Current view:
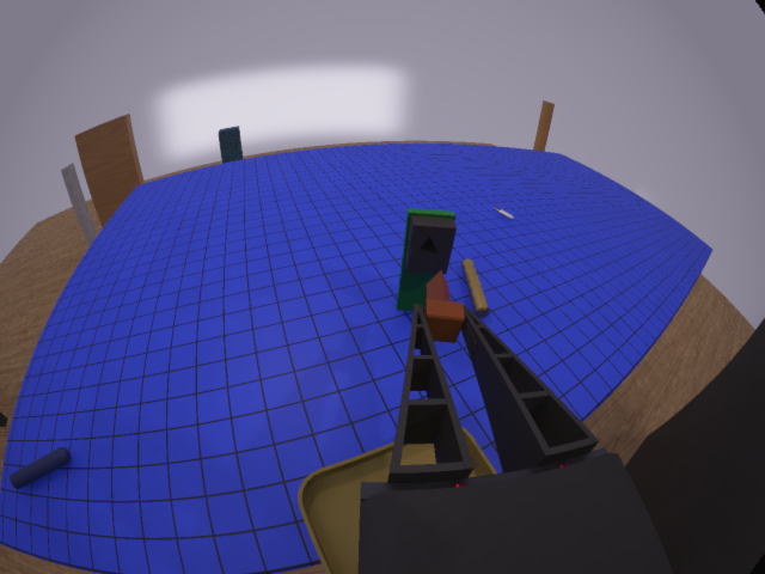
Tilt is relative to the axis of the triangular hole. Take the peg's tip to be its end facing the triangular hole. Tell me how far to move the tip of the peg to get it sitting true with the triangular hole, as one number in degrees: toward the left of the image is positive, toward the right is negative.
6°
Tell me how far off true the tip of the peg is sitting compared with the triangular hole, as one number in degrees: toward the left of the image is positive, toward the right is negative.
-6°
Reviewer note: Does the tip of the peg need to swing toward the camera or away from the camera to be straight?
The tip needs to swing 2° toward the camera.
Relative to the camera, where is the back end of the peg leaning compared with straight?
Toward the camera
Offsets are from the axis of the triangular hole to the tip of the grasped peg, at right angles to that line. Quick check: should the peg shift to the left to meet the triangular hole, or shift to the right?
It should shift to the left.
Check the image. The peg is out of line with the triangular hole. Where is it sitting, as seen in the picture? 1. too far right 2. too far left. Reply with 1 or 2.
1
